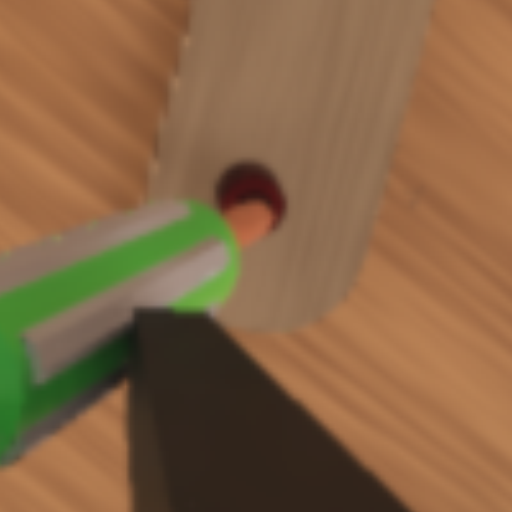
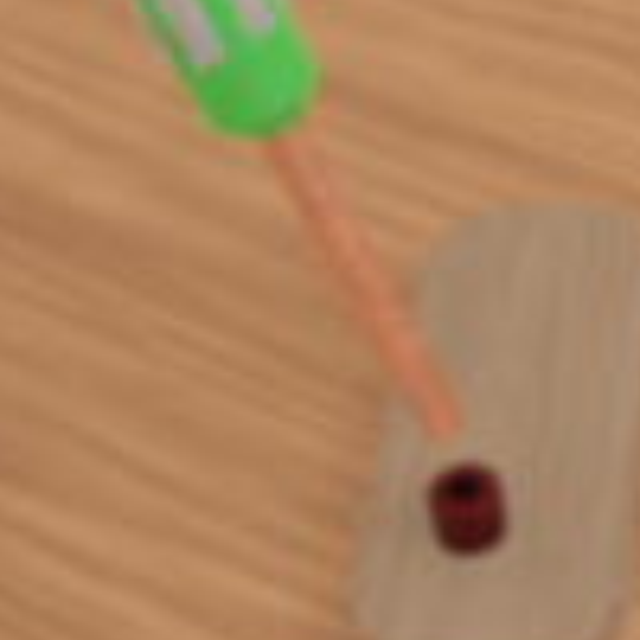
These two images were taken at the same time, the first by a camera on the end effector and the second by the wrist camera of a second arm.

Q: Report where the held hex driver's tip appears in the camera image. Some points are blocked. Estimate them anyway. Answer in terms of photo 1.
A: [256, 218]

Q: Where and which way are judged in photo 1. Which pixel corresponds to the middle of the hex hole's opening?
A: [253, 207]

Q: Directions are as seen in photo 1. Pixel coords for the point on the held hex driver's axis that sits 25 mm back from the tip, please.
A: [212, 241]

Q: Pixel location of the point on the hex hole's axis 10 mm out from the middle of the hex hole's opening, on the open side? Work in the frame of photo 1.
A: [262, 234]

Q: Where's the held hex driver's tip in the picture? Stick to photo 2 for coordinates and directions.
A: [446, 429]

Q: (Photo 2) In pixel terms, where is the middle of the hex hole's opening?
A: [463, 488]

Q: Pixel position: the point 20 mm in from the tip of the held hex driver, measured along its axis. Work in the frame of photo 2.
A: [358, 273]

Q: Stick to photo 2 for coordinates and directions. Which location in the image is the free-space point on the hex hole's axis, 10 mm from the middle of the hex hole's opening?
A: [449, 421]

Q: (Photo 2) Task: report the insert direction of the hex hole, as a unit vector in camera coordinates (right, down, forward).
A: [0.01, 0.69, 0.73]

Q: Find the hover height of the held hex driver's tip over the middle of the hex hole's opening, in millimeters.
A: 7.6

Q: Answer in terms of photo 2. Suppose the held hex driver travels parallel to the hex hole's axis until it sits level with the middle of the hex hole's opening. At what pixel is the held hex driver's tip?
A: [457, 480]

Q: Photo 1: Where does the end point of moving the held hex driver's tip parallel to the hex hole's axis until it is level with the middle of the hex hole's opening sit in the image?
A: [249, 198]

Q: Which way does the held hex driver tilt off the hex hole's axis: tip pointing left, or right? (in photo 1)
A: Right

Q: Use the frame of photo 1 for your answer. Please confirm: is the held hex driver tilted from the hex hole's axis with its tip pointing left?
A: No

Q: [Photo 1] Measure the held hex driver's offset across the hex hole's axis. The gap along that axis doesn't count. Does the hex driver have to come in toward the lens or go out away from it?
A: out

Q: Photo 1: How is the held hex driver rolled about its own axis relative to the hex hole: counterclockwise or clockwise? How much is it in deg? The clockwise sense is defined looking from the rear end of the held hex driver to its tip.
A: Hard to tell from this view: somewhere between 36° clockwise and 1° clockwise. A closer look or another angle would help.

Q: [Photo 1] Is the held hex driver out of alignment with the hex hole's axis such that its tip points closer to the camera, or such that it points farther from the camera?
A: Farther

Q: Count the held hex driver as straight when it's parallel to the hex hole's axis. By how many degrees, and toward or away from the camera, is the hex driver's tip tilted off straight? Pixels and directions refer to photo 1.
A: 17 degrees, away from the camera.

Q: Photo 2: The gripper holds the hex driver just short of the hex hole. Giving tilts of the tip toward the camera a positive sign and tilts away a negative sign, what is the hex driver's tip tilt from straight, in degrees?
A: +14°

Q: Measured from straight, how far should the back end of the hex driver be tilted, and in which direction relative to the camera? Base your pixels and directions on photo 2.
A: 14°, toward the camera
